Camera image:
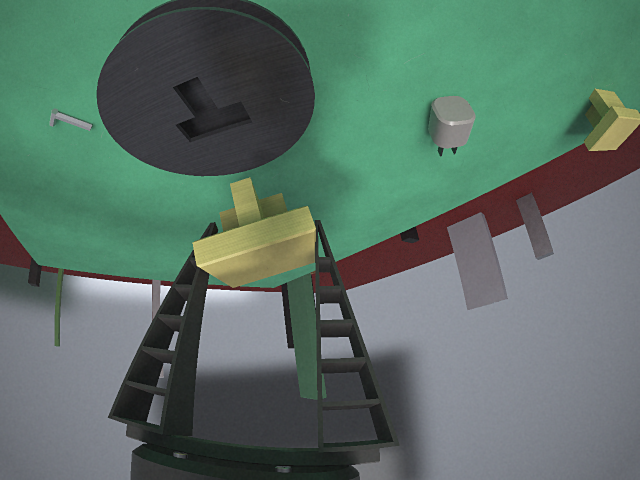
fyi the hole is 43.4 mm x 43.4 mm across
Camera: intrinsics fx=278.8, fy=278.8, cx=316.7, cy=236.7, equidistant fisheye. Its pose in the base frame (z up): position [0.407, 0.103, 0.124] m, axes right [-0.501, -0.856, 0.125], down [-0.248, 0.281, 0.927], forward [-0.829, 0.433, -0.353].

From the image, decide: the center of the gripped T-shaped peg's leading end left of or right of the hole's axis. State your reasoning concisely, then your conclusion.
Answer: Leading end at x=248, y=198, hole at x=203, y=108
Gap along the axis ≈ 40.9 mm
Pushed straight in, it lands at x=248, y=144
Its miss has a component of 47.6 px right
Scale that way ≈ 1.63 px/mm
Offset = 47.6 / 1.63 = 29.2 mm
Final answer: right
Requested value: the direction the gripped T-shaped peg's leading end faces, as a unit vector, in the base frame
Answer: [0.12, 0.16, -0.98]
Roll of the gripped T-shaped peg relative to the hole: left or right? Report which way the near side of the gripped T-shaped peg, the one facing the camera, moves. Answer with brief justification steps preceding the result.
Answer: Across its leading end, its midline runs from x=216, y=208 to x=280, y=188
Matched to the hole, that would run from x=218, y=210 to x=279, y=185
So it's rolled about 10° right
Final answer: right
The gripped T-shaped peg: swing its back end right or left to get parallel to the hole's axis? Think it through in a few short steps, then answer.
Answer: Leading end at x=248, y=198
30 mm back along its center line: x=260, y=245
If it were straight, that would be at x=249, y=247
The difference has a component of 10.7 px right
At about 1.85 px/mm, that's 10.7 / 1.85 = 5.8 mm
Its back end leans asin(5.8 / 30) = 11° that way, so its leading end points left
Final answer: left
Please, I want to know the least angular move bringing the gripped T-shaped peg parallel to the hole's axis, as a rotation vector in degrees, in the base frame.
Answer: [-9, 7, 0]
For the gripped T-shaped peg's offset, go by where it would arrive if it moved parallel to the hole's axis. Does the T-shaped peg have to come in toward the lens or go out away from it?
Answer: in
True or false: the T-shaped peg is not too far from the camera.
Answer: False
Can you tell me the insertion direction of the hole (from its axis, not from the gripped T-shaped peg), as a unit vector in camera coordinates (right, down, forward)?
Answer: [-0.13, -0.93, 0.35]
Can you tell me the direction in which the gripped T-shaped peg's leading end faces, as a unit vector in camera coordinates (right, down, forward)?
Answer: [-0.32, -0.89, 0.32]
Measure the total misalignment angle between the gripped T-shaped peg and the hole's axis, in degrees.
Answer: 11
